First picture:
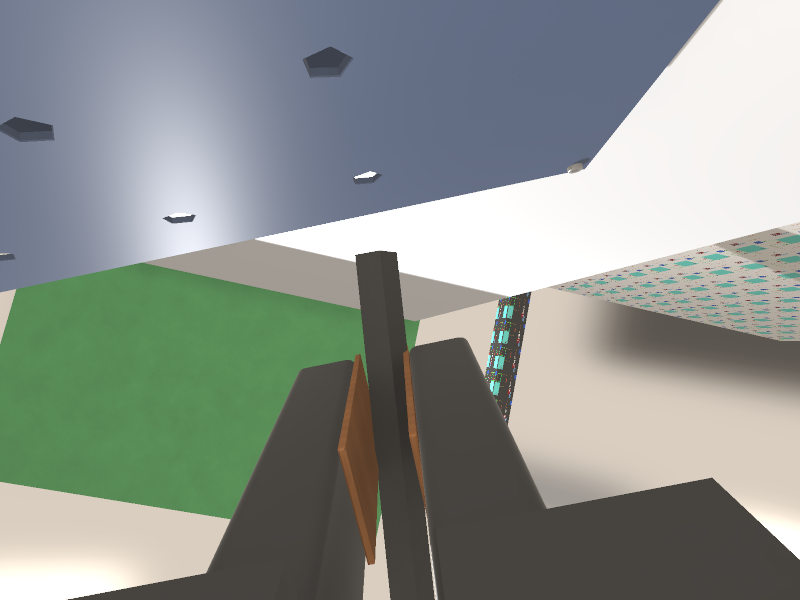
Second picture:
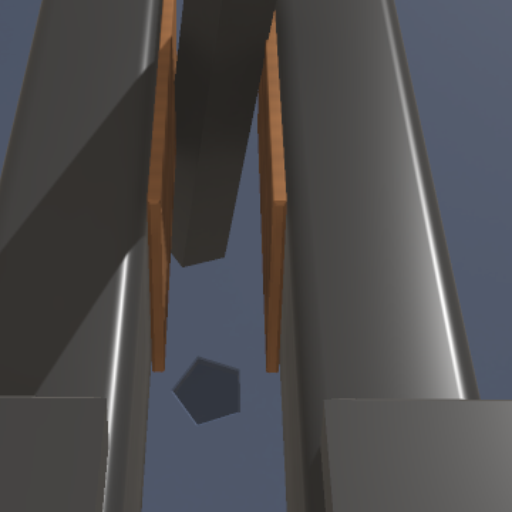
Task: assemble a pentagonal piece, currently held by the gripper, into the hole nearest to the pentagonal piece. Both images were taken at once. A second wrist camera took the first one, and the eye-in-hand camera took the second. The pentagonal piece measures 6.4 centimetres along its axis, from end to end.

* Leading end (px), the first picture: (374, 254)
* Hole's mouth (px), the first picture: (327, 64)
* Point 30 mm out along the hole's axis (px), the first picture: (358, 225)
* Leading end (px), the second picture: (194, 236)
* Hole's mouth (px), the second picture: (209, 390)
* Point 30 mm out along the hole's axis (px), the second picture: (208, 287)
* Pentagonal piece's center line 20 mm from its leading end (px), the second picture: (211, 127)
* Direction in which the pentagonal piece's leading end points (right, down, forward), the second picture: [-0.10, 0.60, 0.79]
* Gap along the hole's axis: 35 mm
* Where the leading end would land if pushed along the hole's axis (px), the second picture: (197, 363)
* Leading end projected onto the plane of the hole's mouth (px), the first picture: (339, 73)
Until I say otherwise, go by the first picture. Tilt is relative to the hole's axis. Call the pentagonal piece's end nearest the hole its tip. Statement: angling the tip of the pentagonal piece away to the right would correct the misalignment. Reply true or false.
false
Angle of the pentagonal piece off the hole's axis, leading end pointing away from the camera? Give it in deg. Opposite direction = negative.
-3
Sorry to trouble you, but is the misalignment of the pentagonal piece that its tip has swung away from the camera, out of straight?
No
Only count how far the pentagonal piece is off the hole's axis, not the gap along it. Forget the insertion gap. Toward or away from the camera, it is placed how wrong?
Too far away from the camera
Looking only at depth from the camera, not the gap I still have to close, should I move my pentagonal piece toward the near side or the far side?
Toward the near side.
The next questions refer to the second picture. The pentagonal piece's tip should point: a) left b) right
b
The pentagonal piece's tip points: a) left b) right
a
